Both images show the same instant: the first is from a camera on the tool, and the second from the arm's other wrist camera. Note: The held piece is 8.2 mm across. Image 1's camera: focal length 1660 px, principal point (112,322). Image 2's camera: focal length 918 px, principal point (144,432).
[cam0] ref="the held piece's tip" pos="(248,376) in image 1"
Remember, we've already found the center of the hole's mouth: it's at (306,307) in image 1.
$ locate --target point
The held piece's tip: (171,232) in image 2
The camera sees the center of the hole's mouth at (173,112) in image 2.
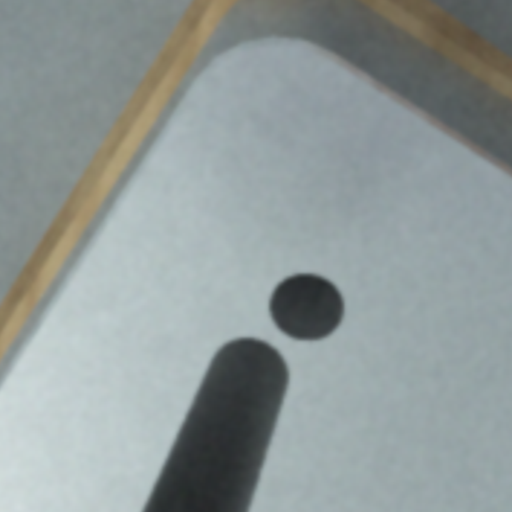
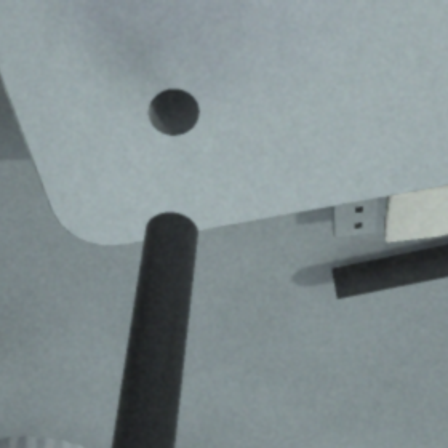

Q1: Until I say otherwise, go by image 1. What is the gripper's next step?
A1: Tilt the held piece's back end 3° right and 8° to the far side, pivoting on its leading end. Move the held piece 4.6 mm right and 3.5 mm to the far side. Then push it straight in.
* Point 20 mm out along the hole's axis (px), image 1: (291,391)
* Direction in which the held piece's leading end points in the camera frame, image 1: [0.21, -0.31, 0.93]
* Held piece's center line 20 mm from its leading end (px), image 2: (158,331)
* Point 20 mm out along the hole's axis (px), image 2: (173,181)
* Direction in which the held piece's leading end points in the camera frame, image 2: [0.11, -0.82, 0.56]
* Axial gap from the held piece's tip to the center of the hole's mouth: 24.9 mm
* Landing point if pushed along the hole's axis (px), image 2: (172,143)
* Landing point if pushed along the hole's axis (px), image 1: (272,272)
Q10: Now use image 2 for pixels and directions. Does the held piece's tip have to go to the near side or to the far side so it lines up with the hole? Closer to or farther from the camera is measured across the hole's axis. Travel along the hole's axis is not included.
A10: Near side
